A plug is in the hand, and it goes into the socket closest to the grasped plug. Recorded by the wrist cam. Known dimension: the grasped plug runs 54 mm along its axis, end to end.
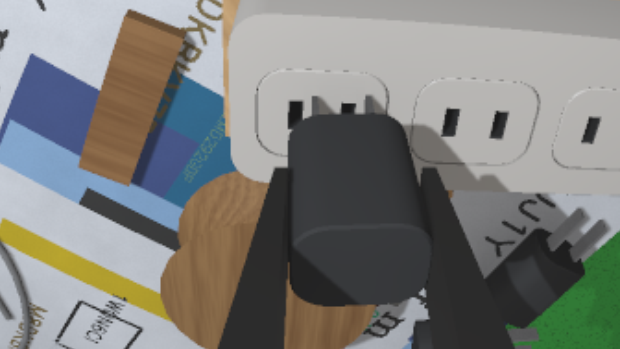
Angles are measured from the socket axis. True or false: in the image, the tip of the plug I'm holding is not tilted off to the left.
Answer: False
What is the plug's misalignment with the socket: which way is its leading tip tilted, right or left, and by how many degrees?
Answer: Left, 2.5 degrees
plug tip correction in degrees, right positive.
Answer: 2.5
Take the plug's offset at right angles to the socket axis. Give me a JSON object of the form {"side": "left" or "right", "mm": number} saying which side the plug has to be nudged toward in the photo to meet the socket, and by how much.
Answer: {"side": "left", "mm": 5}
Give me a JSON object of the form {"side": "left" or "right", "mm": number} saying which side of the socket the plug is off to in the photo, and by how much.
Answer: {"side": "right", "mm": 5}
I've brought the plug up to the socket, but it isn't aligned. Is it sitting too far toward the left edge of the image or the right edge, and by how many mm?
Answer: The right edge, 5 mm
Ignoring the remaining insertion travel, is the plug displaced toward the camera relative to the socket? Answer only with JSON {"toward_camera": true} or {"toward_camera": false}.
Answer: {"toward_camera": true}
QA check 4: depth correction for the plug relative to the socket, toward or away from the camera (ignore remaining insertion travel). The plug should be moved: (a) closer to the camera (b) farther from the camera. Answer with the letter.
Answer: b
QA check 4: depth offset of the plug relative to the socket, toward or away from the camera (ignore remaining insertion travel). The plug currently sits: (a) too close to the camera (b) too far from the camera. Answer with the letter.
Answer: a
